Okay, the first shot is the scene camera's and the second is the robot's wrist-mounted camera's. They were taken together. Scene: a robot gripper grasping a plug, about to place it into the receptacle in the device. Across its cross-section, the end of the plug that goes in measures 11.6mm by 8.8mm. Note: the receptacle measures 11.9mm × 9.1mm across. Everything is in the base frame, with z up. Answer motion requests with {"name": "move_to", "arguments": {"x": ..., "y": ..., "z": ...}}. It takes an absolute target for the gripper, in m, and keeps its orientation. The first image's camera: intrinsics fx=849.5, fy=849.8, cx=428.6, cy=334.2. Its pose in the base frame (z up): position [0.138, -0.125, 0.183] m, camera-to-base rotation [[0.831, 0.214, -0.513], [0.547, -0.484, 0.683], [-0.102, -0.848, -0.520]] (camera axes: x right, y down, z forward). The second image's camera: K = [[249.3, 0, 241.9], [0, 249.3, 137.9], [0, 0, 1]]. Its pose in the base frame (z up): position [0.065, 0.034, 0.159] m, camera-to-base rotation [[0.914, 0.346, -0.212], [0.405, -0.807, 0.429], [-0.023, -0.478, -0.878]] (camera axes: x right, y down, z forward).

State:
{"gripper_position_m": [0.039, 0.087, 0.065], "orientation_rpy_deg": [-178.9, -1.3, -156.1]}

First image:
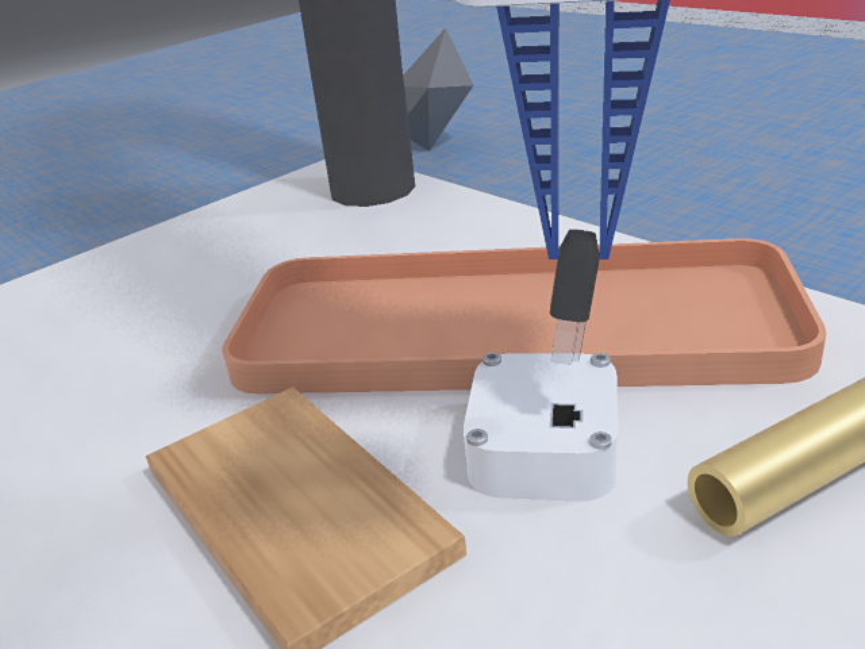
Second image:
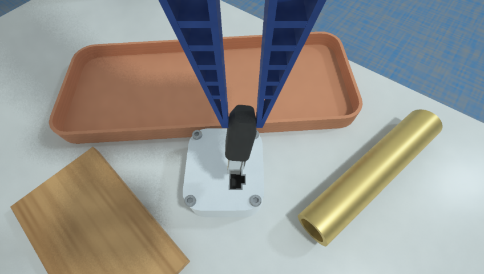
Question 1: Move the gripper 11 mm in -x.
{"name": "move_to", "arguments": {"x": 0.028, "y": 0.087, "z": 0.065}}
